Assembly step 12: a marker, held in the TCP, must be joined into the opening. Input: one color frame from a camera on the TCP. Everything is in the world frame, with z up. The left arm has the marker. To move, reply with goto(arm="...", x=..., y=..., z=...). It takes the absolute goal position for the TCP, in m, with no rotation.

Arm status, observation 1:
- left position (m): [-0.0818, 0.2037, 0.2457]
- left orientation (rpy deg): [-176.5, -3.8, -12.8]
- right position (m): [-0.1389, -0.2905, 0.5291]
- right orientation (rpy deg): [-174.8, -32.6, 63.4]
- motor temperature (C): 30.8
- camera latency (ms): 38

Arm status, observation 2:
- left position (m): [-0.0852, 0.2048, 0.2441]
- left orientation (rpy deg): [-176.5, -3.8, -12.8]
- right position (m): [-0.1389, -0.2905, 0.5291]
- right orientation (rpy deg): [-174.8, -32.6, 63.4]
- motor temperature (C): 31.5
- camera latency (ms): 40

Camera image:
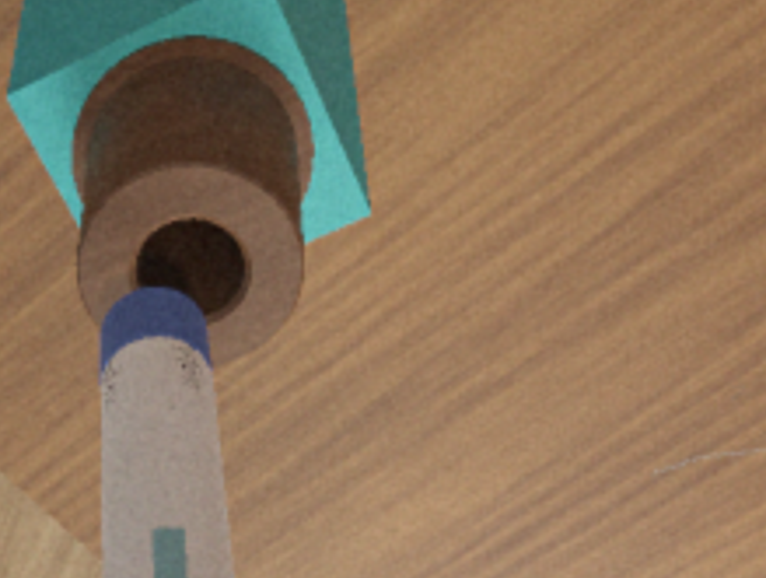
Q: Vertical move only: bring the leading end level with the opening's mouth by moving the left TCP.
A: goto(arm="left", x=-0.0852, y=0.2048, z=0.2357)

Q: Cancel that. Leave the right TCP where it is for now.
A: goto(arm="right", x=-0.1389, y=-0.2905, z=0.5291)

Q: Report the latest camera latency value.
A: 40 ms
